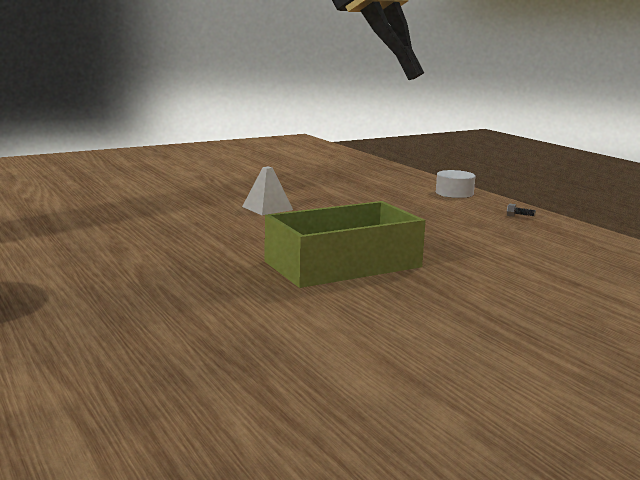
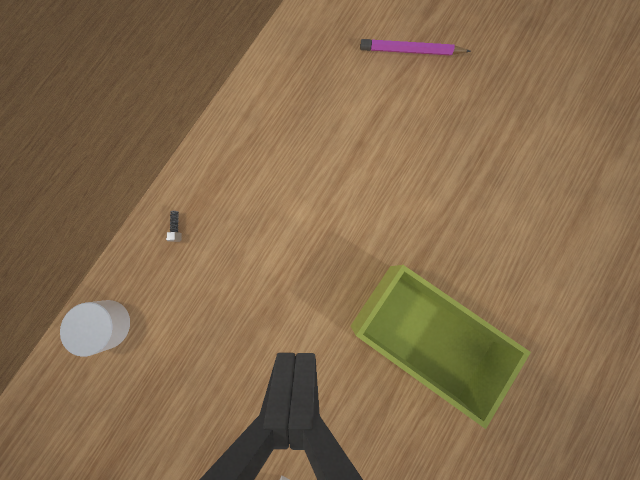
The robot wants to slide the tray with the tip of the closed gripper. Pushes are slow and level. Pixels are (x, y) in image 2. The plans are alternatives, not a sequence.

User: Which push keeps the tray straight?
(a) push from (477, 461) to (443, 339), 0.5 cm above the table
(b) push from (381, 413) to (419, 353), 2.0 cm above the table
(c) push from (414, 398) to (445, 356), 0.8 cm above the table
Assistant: (b)

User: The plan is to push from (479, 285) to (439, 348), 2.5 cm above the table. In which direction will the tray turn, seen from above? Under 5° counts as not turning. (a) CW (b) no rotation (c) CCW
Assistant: a

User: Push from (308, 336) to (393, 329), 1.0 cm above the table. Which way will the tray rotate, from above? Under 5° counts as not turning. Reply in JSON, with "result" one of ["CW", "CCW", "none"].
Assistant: {"result": "CW"}

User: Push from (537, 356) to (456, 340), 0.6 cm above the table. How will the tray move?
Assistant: It slides along with almost no turn.
